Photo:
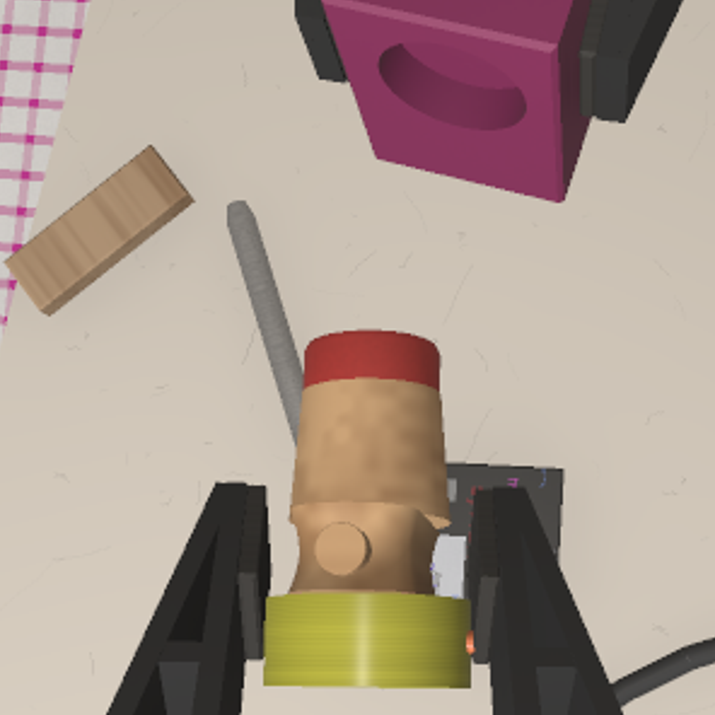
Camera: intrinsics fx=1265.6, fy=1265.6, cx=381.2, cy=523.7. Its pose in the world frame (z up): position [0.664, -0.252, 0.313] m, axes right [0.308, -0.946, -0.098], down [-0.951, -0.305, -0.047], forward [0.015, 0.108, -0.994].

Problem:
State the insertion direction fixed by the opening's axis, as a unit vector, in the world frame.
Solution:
[0.99, 0.00, -0.12]

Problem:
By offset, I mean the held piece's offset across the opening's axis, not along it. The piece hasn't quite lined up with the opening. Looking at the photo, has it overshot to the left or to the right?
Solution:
It has overshot to the right.

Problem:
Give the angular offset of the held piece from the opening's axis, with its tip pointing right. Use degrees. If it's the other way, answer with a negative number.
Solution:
-18

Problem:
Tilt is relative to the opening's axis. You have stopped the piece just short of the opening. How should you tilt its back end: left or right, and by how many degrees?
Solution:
Left, 18°

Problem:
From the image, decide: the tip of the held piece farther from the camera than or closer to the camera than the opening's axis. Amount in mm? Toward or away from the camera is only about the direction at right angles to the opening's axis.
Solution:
5.3 mm farther

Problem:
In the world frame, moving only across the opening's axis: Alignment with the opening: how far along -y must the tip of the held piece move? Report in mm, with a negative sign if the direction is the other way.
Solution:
-0.4

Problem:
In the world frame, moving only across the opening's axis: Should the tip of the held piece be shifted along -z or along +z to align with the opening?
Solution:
+z

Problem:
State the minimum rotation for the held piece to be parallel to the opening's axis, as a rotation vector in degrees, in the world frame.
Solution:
[-2, 1, -18]
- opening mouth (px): [451, 88]
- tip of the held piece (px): [372, 348]
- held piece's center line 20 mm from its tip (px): [370, 503]
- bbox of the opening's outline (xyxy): [378, 41, 526, 130]
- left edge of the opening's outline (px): [378, 61]
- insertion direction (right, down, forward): [0.32, -0.94, 0.13]
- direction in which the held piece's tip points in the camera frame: [0.01, -0.99, 0.13]
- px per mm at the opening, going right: 7.9
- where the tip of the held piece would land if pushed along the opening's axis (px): [454, 109]
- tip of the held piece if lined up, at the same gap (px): [366, 334]
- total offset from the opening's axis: 5.4 mm
